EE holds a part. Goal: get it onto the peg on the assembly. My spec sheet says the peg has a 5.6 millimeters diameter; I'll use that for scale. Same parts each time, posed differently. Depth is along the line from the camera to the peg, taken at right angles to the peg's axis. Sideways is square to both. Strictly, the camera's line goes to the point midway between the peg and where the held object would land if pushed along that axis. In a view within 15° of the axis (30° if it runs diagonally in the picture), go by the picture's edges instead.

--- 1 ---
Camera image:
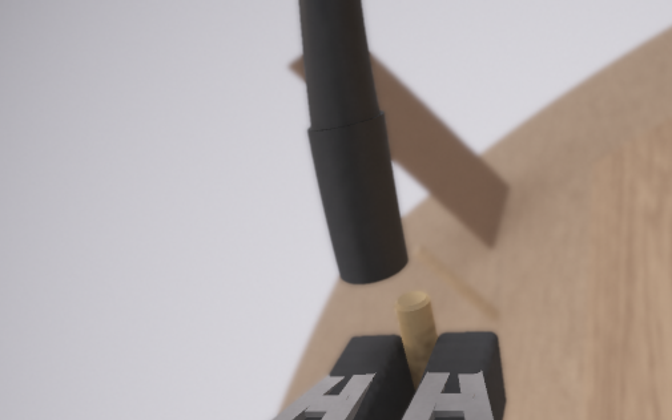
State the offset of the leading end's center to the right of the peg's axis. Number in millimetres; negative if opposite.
-4.4
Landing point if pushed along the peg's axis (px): (382, 302)
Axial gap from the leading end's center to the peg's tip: 5.7 mm

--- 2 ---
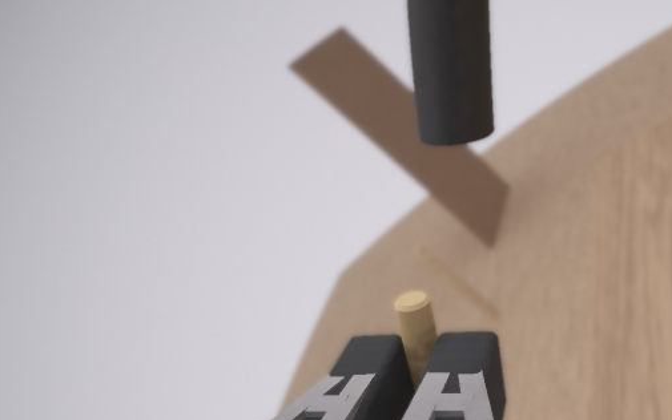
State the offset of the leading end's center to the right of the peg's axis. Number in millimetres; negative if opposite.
9.8
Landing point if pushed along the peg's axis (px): (473, 277)
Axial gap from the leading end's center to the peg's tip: 22.3 mm

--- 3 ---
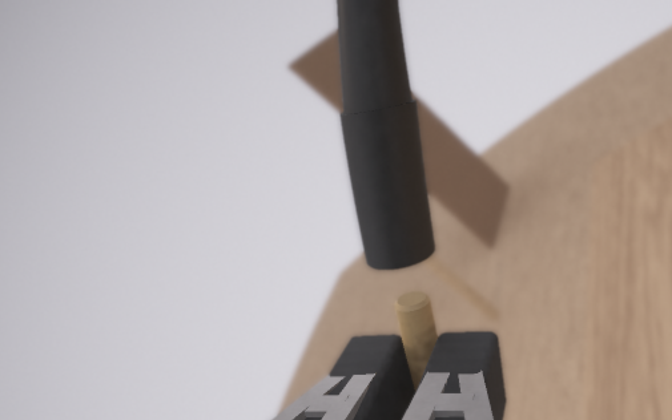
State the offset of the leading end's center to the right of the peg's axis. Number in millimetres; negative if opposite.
-0.2
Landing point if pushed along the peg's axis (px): (409, 294)
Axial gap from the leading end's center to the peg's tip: 6.4 mm
